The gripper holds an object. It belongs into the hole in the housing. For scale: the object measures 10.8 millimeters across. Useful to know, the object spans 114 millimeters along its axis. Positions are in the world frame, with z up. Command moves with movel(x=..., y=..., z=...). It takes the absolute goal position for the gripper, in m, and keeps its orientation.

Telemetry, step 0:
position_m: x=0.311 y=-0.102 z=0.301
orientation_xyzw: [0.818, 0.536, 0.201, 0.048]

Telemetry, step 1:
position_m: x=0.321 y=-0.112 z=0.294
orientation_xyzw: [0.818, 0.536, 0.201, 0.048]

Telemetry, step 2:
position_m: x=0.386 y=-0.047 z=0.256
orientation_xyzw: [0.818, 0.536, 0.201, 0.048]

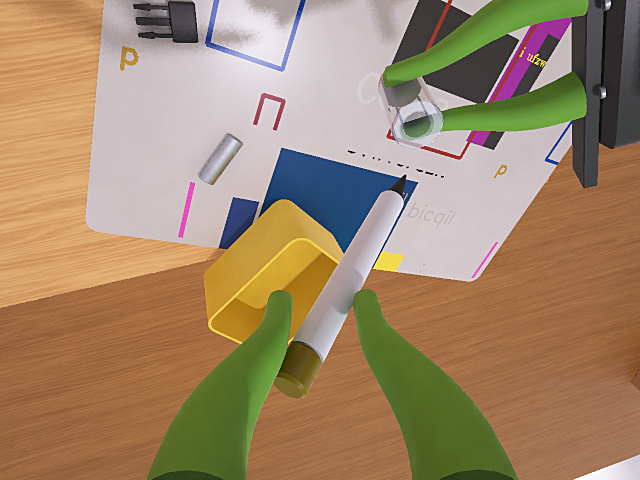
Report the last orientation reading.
[0.818, 0.536, 0.201, 0.048]
